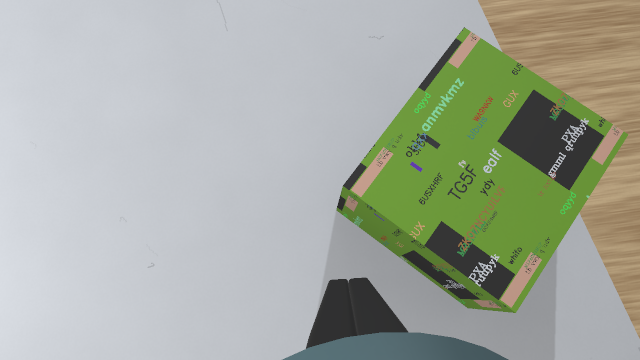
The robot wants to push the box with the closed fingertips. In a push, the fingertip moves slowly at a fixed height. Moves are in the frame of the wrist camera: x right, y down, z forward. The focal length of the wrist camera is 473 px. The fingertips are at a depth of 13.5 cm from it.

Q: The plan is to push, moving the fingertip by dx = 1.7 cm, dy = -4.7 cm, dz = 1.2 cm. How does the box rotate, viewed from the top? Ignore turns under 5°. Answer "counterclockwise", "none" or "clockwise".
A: clockwise

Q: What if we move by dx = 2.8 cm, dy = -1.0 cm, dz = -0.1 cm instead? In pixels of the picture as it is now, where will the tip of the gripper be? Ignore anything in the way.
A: [446, 257]

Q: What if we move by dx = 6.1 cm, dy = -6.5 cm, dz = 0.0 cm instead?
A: [561, 63]

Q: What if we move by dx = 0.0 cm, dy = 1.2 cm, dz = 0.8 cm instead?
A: [346, 323]
